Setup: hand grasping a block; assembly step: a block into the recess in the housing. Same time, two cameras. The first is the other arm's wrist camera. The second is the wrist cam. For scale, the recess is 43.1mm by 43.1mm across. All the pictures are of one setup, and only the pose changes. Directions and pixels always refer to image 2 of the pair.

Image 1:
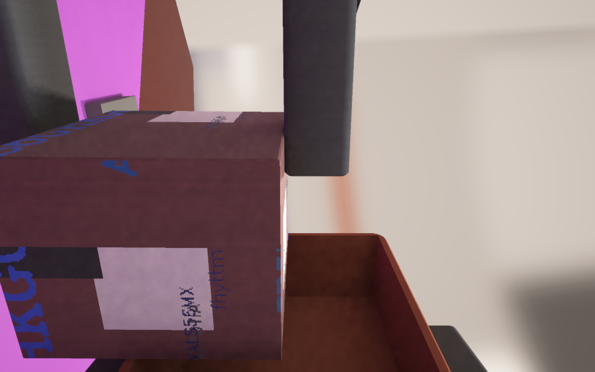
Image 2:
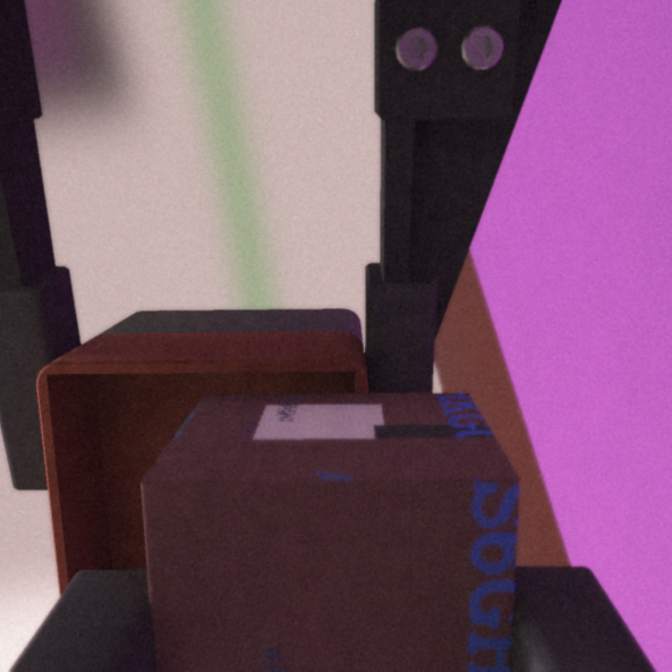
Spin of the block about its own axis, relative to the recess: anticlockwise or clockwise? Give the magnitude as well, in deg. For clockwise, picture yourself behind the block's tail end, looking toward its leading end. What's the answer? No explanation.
0 deg

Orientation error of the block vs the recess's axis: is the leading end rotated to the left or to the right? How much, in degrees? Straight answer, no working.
1 deg right

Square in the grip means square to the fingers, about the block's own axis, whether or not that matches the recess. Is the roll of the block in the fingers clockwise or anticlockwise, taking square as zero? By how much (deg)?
0 deg

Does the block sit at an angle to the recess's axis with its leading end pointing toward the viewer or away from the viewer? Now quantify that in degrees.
1 deg away

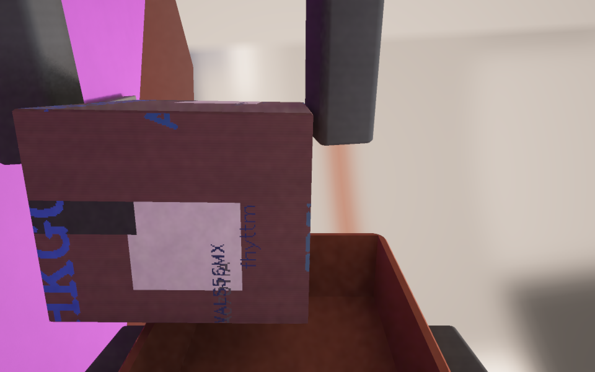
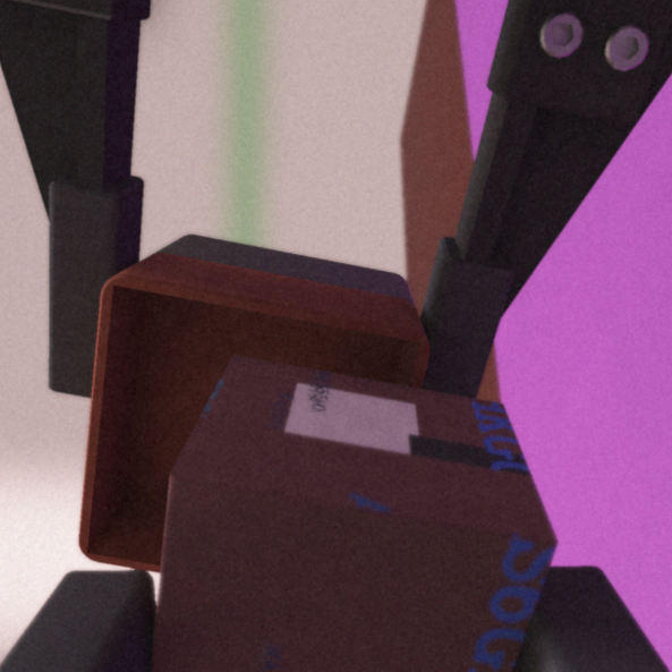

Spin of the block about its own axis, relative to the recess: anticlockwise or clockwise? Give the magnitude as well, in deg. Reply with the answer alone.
1 deg anticlockwise

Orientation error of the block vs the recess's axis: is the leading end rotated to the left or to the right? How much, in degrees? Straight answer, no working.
1 deg right

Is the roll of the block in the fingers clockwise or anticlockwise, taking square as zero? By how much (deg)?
11 deg clockwise

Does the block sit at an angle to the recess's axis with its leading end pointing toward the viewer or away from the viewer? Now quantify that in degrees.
4 deg toward

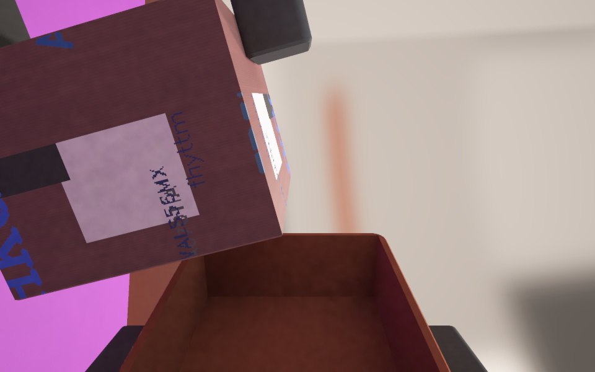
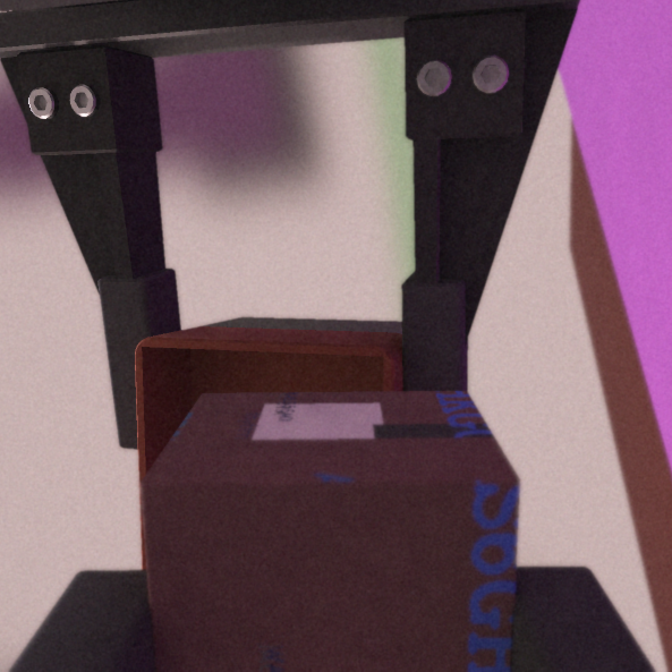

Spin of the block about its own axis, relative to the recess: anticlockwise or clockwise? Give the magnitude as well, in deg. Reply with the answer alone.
0 deg

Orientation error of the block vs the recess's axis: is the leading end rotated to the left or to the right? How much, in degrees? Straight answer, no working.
15 deg left

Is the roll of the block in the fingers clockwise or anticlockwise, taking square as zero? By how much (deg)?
0 deg

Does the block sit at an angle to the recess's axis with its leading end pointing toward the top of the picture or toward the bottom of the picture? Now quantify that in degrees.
6 deg up
